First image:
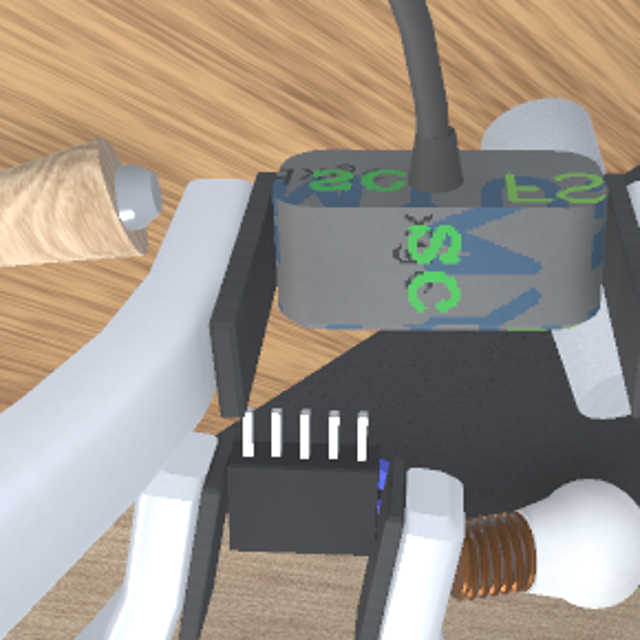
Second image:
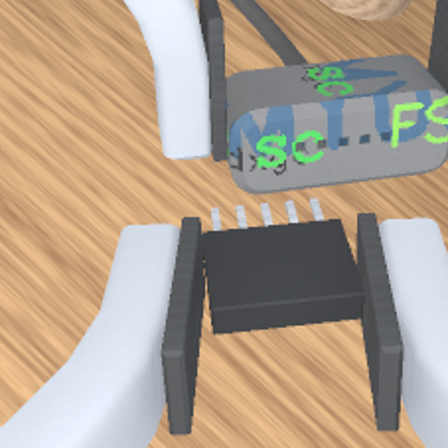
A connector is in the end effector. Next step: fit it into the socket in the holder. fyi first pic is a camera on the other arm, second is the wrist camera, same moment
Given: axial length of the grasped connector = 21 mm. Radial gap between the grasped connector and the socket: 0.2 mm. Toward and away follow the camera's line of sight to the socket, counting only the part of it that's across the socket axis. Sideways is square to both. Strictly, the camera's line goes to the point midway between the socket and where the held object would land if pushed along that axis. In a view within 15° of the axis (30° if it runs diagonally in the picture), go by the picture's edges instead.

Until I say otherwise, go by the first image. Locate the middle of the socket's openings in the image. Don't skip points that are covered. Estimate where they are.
[435, 305]

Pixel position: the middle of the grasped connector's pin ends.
[305, 412]

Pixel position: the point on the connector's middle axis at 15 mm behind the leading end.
[305, 504]

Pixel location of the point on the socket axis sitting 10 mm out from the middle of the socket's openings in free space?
[434, 377]

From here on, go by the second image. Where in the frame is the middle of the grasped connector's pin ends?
[264, 206]

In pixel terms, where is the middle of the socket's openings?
[344, 142]

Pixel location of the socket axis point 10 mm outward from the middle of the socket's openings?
[362, 174]

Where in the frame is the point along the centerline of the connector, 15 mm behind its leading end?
[280, 279]

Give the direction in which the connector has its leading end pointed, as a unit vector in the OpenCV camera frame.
[-0.13, -0.55, 0.83]

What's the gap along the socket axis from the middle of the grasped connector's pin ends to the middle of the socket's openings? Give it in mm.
15.0 mm

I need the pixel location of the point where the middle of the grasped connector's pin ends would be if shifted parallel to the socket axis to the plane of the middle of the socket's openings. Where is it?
[246, 153]

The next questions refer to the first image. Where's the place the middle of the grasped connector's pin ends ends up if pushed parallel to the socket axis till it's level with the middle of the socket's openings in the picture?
[300, 305]

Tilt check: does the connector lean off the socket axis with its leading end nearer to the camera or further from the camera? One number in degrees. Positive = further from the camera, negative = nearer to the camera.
-4.8

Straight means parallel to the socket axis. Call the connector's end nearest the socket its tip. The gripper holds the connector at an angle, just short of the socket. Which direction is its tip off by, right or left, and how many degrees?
Right, 2.7 degrees

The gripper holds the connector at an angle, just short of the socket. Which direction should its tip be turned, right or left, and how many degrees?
Left, 2.7 degrees

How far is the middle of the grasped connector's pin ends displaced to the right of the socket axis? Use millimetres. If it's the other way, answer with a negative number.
-15.7

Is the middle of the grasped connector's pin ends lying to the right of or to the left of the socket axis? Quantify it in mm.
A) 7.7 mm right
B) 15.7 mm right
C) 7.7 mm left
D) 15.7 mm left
D
